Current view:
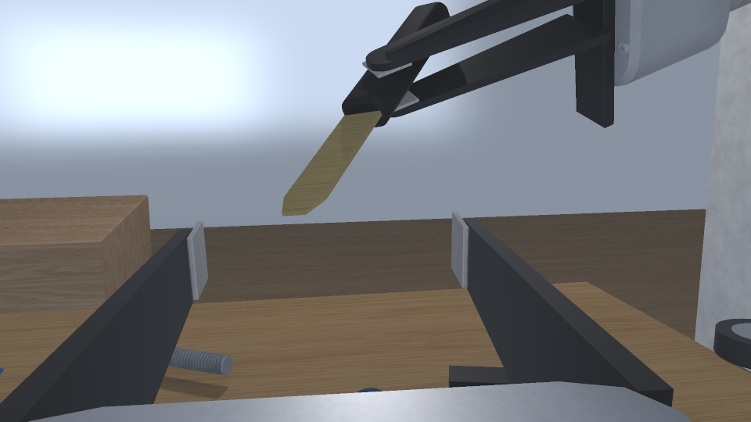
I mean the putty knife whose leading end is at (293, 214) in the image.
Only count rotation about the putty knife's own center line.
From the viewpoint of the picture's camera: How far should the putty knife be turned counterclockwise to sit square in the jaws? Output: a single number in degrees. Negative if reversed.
-9
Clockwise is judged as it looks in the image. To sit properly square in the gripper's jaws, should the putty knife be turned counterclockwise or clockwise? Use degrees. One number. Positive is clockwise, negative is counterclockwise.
9
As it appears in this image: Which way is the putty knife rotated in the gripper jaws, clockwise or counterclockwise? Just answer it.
counterclockwise
